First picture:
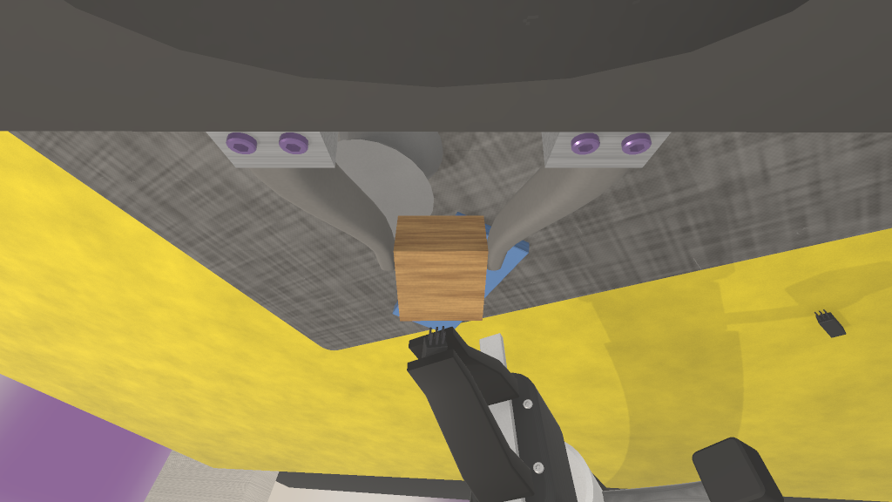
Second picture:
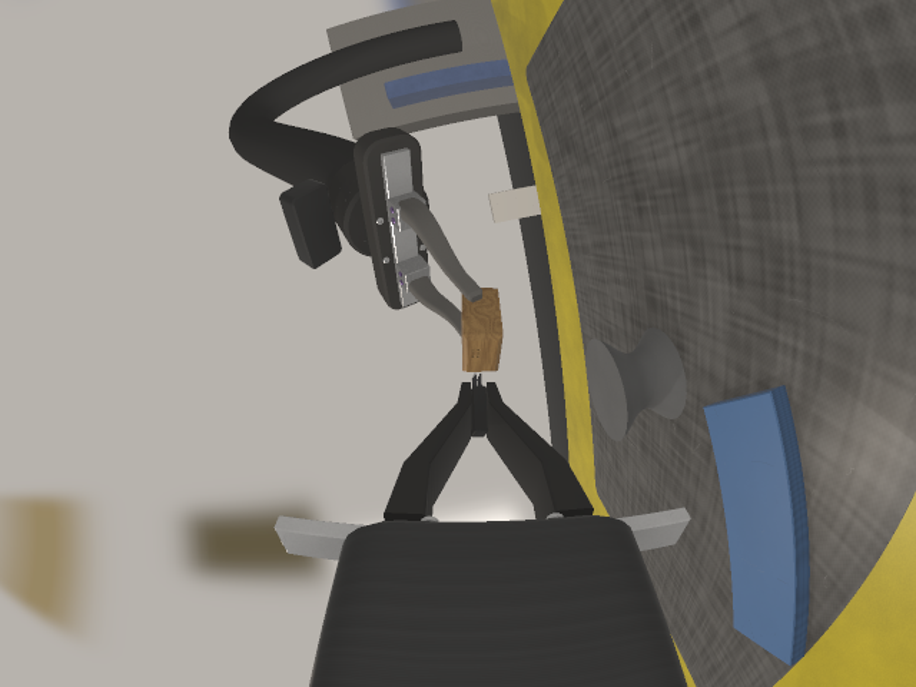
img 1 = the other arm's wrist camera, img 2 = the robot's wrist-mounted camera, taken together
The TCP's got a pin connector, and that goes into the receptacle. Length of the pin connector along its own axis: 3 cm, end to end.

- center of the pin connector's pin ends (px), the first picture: (437, 329)
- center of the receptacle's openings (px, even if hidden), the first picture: (448, 311)
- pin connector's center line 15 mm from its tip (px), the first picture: (434, 352)
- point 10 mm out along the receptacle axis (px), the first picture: (448, 329)
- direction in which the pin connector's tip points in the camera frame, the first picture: [0.11, -0.75, -0.65]
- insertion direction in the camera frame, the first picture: [0.01, -0.77, -0.64]
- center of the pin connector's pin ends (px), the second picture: (476, 376)
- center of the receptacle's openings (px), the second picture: (475, 353)
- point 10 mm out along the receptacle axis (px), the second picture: (476, 370)
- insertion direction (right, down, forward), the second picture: [-0.01, -0.78, 0.62]
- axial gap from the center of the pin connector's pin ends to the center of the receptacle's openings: 11 mm
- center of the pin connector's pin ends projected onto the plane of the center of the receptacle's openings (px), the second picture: (475, 358)
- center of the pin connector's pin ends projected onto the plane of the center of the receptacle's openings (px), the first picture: (437, 311)
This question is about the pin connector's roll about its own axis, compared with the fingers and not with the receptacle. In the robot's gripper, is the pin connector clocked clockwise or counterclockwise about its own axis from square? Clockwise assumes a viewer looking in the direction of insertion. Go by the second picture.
clockwise
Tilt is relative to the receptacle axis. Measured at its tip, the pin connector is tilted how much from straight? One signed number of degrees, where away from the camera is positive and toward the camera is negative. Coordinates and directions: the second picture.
-6°
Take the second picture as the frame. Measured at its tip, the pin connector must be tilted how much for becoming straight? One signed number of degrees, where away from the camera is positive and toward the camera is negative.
+6°
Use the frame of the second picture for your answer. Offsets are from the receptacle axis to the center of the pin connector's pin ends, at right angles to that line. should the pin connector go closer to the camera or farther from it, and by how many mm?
closer to the camera, 4 mm
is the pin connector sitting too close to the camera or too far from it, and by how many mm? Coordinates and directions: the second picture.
too far from the camera, 4 mm
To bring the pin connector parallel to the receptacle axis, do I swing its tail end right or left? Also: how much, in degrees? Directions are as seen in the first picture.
right, 6 deg
